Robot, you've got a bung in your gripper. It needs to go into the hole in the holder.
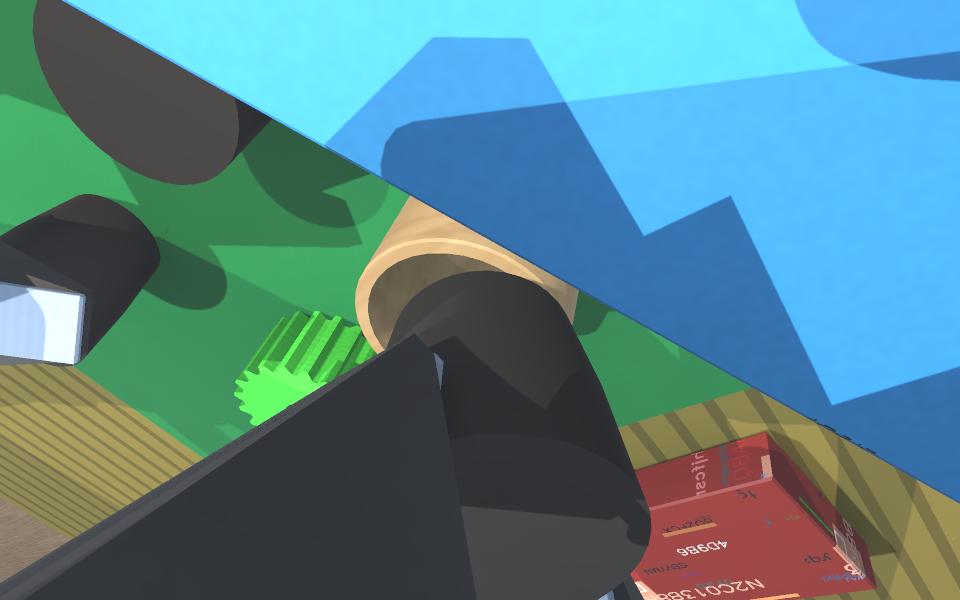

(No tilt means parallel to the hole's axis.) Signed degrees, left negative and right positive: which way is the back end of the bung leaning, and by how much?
+13°
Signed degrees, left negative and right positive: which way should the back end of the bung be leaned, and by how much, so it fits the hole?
-13°
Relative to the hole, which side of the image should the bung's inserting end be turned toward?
Right
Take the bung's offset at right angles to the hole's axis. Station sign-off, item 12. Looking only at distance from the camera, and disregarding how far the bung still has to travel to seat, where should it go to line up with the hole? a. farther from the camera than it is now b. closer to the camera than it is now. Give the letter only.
a
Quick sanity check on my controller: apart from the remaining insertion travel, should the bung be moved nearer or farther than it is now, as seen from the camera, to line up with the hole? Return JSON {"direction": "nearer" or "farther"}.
{"direction": "farther"}
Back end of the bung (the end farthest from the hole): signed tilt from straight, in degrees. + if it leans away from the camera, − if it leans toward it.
-11°
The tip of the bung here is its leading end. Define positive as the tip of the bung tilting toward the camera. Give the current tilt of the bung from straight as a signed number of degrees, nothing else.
-11
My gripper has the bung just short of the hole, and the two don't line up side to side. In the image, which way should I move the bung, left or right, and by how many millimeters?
Left, 4 mm
